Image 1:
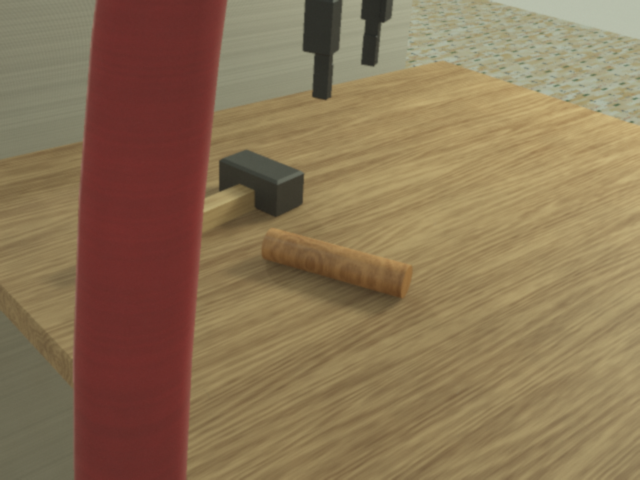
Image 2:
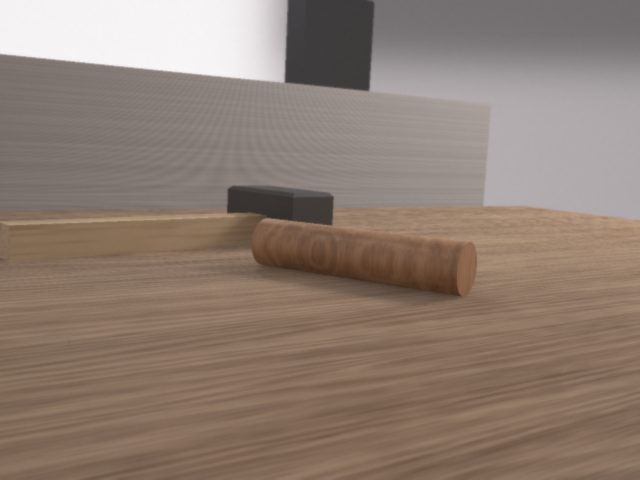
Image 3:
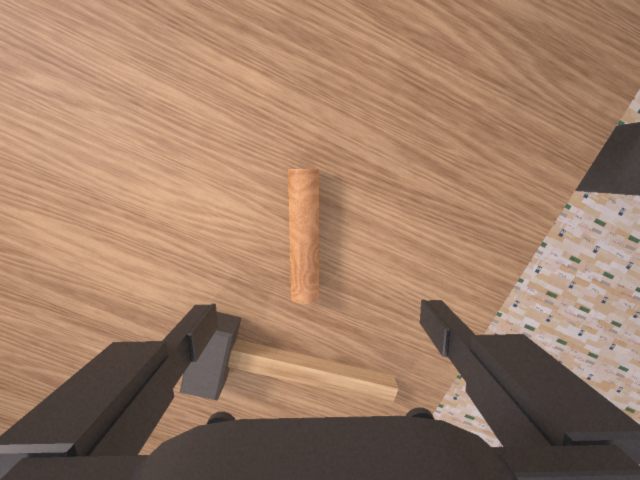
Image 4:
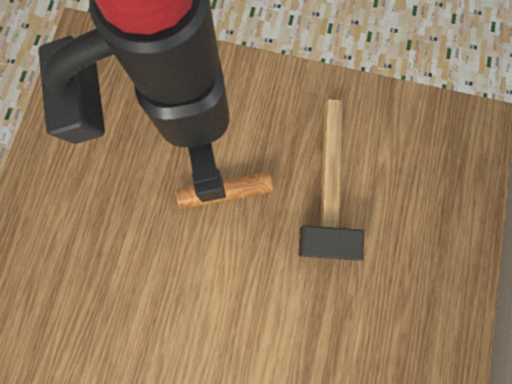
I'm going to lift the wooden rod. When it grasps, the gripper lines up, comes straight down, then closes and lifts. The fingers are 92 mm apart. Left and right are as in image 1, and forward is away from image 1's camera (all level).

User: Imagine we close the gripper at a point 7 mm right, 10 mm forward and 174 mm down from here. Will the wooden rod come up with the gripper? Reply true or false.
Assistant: true
